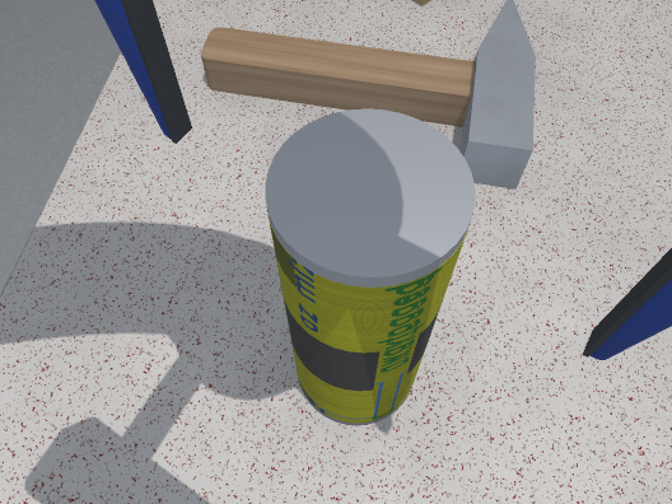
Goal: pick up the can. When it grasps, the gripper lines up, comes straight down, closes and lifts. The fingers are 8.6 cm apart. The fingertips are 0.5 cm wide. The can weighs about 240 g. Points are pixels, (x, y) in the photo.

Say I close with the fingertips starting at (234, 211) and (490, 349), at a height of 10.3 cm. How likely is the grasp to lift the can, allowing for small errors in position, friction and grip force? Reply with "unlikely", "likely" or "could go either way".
could go either way
